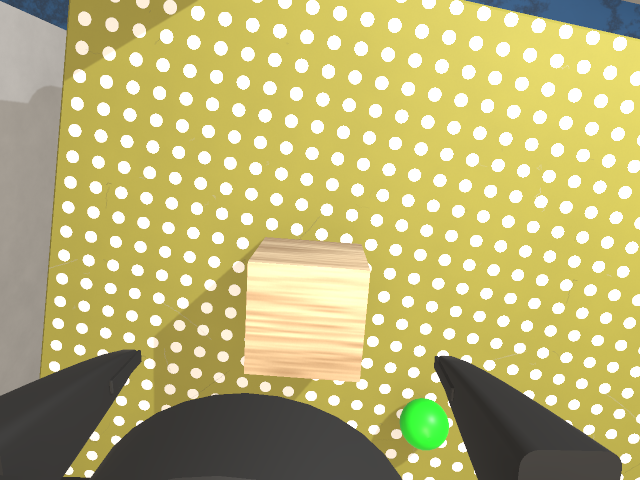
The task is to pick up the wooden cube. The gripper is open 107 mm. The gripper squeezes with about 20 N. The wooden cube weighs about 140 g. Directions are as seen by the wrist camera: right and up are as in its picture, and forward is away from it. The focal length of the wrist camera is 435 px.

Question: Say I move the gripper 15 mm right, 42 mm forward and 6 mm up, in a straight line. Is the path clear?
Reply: Yes

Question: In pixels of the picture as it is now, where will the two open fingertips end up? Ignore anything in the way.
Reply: (211, 318) and (443, 323)

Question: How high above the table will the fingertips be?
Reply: 81 mm

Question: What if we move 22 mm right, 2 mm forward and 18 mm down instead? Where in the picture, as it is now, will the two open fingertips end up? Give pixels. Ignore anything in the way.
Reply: (203, 403) and (492, 409)

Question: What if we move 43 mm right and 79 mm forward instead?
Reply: (279, 317) and (474, 321)

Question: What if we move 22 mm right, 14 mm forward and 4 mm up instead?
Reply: (210, 335) and (480, 340)

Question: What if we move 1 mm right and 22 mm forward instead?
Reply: (164, 341) and (421, 346)

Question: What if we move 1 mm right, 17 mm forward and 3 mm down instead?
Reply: (160, 352) and (424, 357)

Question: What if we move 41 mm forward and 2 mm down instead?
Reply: (177, 336) and (410, 340)

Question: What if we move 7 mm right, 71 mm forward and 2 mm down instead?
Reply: (209, 323) and (412, 326)
